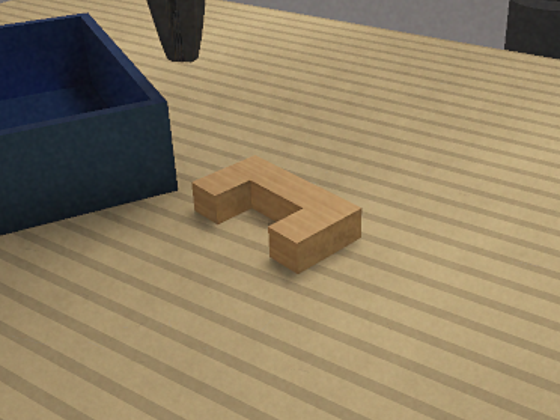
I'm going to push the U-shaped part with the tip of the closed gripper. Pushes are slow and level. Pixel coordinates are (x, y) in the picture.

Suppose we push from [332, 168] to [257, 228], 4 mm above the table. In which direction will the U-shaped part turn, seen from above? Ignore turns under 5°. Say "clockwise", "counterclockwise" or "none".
counterclockwise
